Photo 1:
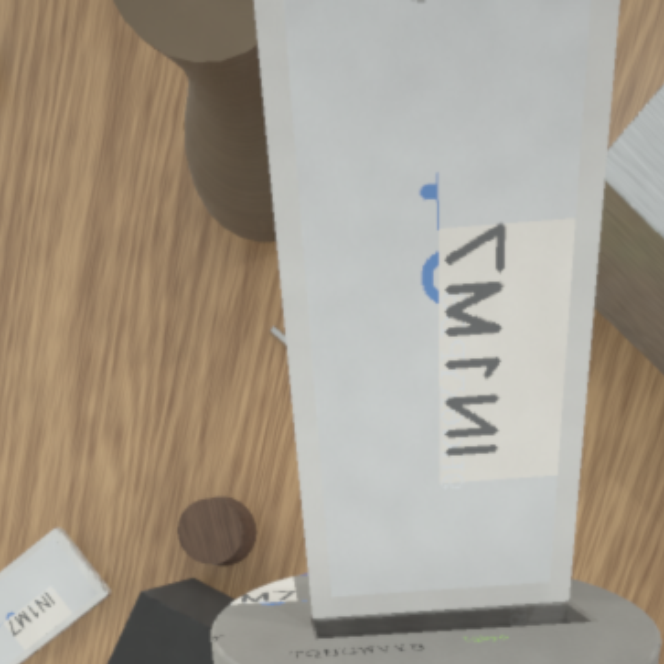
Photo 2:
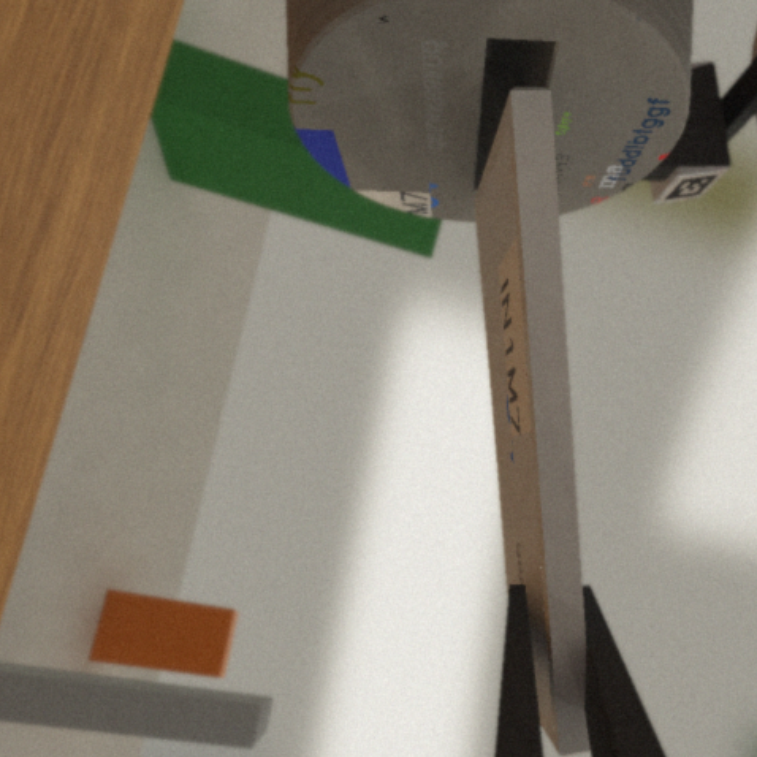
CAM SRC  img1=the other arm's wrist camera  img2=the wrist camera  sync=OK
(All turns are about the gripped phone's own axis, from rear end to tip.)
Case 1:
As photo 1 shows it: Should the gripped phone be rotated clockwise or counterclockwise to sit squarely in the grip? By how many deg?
counterclockwise, 9 deg
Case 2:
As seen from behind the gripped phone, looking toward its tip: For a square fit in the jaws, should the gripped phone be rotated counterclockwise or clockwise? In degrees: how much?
counterclockwise, 9 deg
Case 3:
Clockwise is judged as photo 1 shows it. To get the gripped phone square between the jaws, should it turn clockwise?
no
